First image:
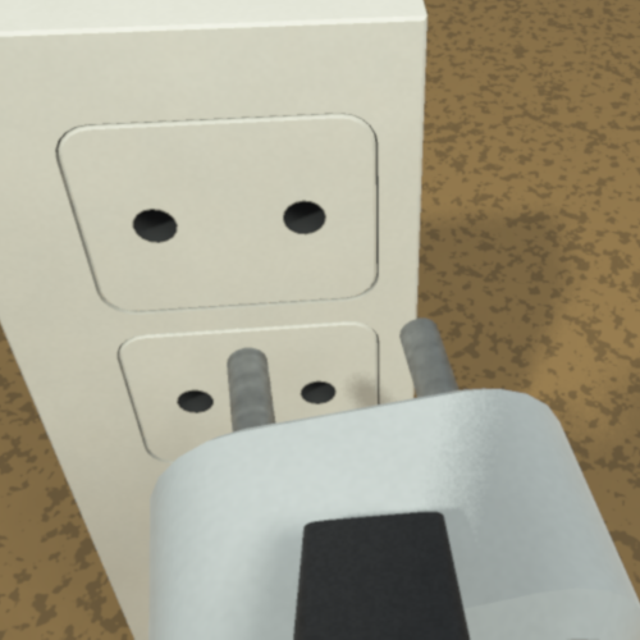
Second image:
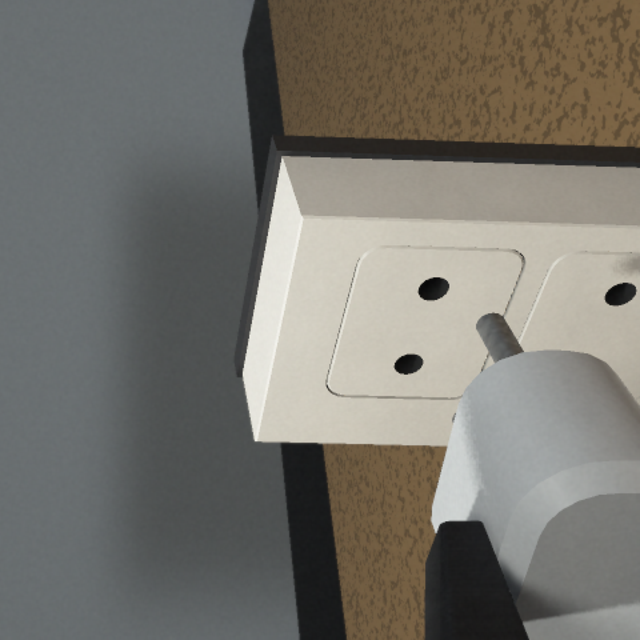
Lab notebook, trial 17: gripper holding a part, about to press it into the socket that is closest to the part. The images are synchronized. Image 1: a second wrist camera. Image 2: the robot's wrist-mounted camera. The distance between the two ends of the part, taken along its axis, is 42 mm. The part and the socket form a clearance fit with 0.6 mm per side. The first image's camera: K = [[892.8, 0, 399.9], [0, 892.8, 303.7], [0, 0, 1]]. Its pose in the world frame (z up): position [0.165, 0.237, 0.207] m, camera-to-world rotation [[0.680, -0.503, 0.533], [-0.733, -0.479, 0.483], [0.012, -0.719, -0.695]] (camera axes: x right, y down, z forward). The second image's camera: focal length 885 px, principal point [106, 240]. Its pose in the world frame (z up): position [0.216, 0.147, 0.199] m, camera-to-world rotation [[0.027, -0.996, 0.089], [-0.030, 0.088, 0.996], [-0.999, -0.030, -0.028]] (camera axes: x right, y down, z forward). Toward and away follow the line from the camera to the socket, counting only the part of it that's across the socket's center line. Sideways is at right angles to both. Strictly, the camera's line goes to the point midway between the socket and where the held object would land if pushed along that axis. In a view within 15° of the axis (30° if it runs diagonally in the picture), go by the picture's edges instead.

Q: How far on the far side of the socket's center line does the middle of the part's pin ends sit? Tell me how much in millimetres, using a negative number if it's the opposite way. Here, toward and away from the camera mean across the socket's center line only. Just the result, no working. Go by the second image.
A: -11
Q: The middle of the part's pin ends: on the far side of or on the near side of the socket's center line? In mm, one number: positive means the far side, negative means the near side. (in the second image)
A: -11
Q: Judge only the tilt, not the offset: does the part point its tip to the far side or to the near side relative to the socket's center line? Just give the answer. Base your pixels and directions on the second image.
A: Far side
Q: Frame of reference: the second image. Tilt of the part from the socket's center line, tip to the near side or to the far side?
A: Far side
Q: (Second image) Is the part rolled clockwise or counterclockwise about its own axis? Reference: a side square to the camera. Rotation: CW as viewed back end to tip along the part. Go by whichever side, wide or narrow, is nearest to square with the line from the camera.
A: Clockwise
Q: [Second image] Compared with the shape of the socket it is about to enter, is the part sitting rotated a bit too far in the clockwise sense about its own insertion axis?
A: No
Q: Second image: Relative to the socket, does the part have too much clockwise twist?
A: No.
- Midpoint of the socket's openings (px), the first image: [230, 221]
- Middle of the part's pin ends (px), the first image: [333, 344]
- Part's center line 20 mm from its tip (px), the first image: [364, 490]
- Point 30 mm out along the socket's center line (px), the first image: [221, 401]
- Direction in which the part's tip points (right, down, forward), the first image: [-0.20, -0.65, 0.73]
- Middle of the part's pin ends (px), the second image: [476, 371]
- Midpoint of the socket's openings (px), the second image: [420, 327]
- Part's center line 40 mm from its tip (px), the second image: [583, 580]
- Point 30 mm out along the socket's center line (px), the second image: [474, 451]
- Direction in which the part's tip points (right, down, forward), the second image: [0.04, -0.51, 0.86]
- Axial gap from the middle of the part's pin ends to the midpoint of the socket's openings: 24 mm
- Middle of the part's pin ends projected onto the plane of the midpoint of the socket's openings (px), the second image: [431, 278]
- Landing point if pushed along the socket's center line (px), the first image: [323, 210]
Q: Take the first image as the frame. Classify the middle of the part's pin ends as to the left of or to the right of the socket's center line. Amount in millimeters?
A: Right, 12 mm
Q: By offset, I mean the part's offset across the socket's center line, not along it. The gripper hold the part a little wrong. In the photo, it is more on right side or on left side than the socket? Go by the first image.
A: Right side
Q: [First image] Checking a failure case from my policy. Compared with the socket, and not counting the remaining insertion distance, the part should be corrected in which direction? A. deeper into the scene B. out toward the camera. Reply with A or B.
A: A
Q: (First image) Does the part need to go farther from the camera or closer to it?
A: Farther from the camera, by 2 mm.
